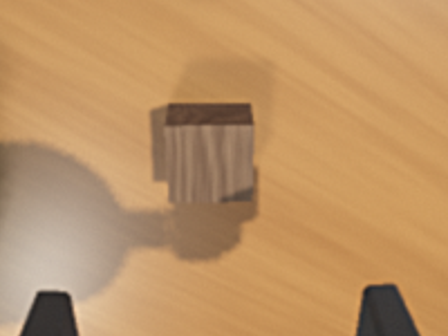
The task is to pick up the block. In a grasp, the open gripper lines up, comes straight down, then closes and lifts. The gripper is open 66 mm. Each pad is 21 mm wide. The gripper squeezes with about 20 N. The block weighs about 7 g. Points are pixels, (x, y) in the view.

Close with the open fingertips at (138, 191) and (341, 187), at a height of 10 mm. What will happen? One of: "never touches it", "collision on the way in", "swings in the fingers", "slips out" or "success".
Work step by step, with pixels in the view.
Way in: clear.
The fingers overlap it by 7 mm from their tips.
Width at the pads: 26 mm
Once gripped, the pads press on it head-on.
Weight: about 7 g
Center of mass: (209, 152), 9 mm horizontally from the middle of where it's gripped
The pads can hold that.
Answer: success
